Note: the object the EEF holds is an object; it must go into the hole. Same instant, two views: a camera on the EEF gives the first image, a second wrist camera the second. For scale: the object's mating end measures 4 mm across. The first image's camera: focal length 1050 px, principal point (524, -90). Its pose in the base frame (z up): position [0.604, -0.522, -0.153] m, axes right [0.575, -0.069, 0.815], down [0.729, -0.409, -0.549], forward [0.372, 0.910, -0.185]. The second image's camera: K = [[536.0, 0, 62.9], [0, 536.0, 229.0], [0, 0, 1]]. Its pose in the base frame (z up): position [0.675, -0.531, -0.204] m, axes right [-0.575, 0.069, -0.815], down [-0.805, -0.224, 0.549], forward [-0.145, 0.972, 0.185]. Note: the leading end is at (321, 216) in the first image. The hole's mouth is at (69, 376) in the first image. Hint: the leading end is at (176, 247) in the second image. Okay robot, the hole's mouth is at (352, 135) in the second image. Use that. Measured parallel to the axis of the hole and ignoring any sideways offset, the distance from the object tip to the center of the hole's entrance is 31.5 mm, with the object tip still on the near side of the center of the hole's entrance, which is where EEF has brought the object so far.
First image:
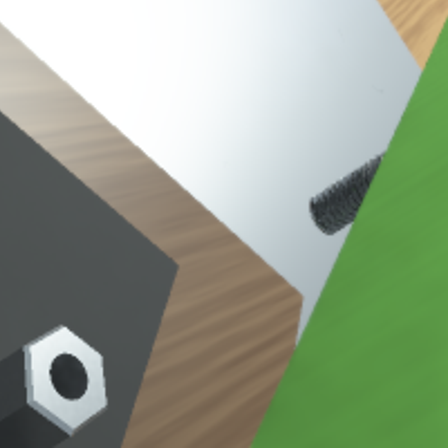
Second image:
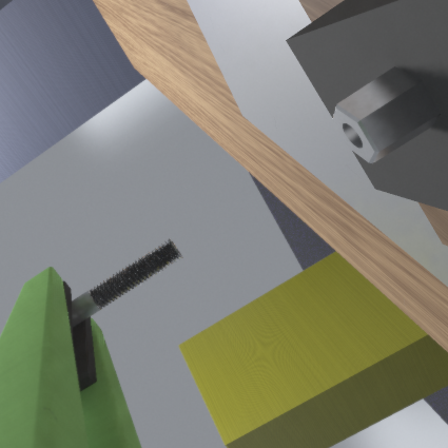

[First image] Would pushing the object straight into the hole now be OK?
Yes. It's lined up and straight, so slide it straight in.
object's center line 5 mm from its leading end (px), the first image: (364, 189)
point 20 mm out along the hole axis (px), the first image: (226, 276)
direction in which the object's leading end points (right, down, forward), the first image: [-0.81, 0.55, 0.19]
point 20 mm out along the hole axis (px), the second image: (237, 208)
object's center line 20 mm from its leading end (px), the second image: (76, 311)
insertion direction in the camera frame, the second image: [0.81, -0.55, -0.18]
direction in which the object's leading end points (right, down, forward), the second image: [0.81, -0.55, -0.18]
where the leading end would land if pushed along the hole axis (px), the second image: (352, 135)
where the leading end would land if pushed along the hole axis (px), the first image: (68, 377)
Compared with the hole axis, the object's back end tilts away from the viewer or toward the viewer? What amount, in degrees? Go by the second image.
0 degrees
